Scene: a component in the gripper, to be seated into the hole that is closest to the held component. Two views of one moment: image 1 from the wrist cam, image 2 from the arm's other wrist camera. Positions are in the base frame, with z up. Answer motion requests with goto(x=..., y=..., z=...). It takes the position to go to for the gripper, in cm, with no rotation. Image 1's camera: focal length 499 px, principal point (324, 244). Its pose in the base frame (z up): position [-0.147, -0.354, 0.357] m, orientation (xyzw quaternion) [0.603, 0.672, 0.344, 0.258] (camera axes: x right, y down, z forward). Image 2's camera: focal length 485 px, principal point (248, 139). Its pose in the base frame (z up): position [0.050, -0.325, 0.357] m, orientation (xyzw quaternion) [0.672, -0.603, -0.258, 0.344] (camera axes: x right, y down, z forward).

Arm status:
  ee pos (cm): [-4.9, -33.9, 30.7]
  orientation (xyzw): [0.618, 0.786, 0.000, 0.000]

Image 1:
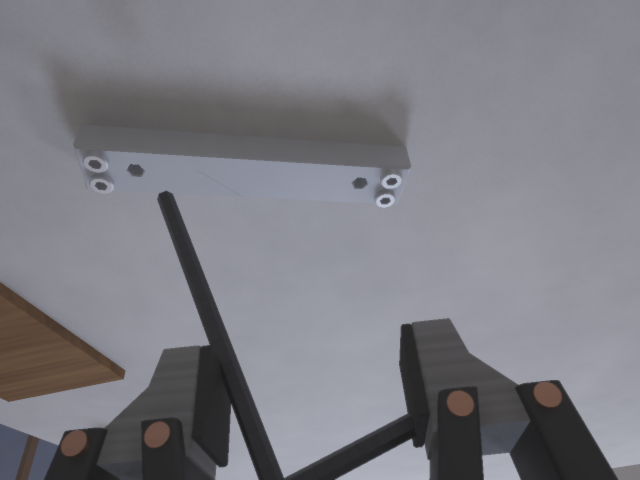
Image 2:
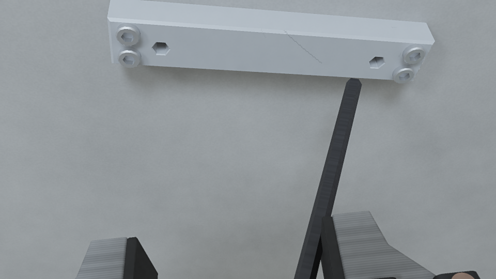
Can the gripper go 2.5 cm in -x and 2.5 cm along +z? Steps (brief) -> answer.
Now at [-4.9, -33.9, 30.7]
Move by [-2.5, 0.0, 2.5]
x: -4.9 - 2.5 = -7.4
y: -33.9 + 0.0 = -33.9
z: 30.7 + 2.5 = 33.2
Answer: goto(x=-7.4, y=-33.9, z=33.2)

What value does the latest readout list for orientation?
[0.618, 0.786, 0.000, 0.000]
